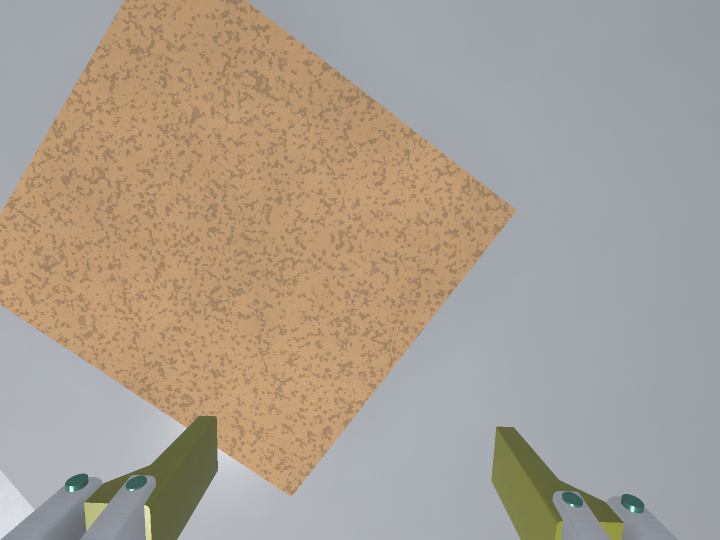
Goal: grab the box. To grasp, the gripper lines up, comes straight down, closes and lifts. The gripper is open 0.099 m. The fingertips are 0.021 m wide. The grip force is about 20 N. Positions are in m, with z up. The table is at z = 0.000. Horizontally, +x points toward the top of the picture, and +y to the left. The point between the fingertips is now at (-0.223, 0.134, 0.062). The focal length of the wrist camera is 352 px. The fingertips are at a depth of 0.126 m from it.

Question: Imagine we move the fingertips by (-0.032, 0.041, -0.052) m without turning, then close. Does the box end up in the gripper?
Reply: No

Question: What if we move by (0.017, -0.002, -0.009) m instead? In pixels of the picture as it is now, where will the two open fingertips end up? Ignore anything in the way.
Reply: (230, 388) and (492, 397)

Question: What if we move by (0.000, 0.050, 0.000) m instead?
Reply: (79, 443) and (353, 453)

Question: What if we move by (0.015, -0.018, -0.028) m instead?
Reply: (283, 370) and (512, 378)
